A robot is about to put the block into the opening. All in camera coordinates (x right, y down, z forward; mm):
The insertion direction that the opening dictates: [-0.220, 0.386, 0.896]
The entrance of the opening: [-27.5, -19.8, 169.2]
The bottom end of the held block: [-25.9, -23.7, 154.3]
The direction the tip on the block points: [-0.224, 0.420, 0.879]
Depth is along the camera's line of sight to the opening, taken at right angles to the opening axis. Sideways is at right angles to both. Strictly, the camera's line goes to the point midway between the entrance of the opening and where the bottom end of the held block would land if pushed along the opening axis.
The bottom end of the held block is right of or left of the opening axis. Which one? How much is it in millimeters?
1.6 mm left

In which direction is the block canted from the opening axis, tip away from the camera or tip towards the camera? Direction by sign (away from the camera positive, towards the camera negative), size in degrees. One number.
-2

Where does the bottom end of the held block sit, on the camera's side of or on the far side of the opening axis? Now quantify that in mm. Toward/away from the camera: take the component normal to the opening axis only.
2.5 mm to the camera's side

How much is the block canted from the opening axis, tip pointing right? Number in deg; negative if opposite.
0
